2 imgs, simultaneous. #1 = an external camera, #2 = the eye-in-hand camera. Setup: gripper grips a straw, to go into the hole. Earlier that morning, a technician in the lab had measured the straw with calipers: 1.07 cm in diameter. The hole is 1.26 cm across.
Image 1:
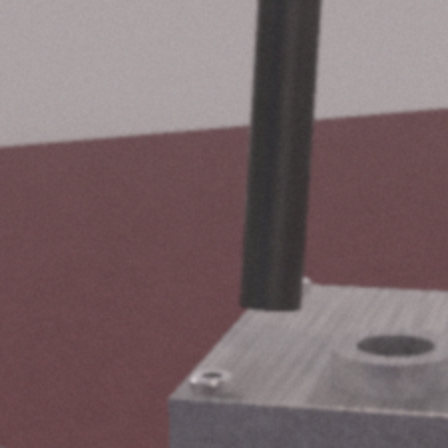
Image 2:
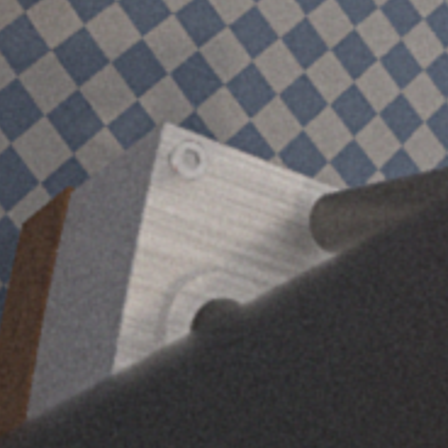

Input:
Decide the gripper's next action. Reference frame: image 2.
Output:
Swing the straw's tail end 6 deg toward the top of the picture and 4 deg toward the viewer, pivoting on its leading end. Move the straw 11.9 mm toward the bottom of the picture and 26.4 mm toward the viewer. Then slide it straight in.
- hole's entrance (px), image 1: (395, 345)
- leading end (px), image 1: (270, 306)
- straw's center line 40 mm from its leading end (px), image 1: (285, 68)
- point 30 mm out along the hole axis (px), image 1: (398, 156)
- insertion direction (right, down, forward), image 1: [0.00, 0.96, 0.28]
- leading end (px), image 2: (334, 223)
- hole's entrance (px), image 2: (225, 337)
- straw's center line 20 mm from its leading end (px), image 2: (405, 210)
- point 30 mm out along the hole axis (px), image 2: (309, 315)
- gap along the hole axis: 0.8 mm
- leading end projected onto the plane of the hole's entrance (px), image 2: (332, 224)
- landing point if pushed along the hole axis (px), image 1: (270, 311)
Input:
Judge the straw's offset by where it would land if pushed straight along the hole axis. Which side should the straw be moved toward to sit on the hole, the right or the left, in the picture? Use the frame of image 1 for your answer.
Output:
right
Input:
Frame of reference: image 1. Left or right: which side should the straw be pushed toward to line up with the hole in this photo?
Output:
right
